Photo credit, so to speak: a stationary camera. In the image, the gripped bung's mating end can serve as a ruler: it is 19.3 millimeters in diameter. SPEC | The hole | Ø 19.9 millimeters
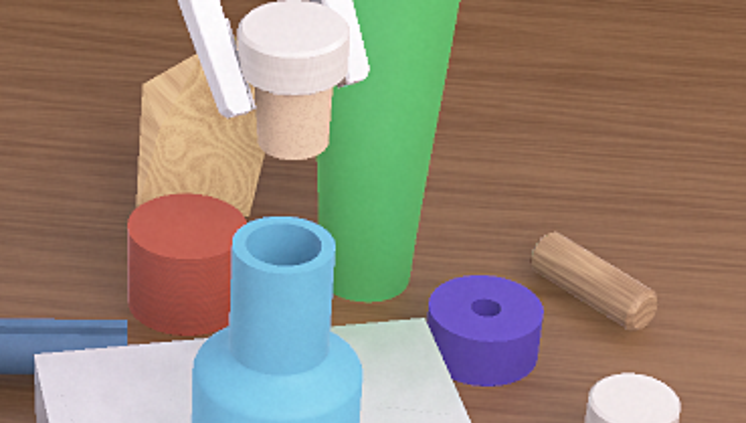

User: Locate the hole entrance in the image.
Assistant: (283, 244)
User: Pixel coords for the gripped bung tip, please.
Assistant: (293, 140)
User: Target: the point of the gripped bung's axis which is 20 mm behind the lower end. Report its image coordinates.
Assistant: (293, 70)
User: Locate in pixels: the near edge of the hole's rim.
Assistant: (282, 266)
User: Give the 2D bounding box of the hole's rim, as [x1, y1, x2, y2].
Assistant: [245, 223, 321, 266]
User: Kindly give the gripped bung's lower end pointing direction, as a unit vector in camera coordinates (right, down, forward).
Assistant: [-0.01, 0.76, 0.65]
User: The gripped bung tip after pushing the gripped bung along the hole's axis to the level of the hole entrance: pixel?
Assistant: (287, 250)
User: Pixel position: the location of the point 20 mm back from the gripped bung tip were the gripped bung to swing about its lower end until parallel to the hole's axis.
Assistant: (296, 69)
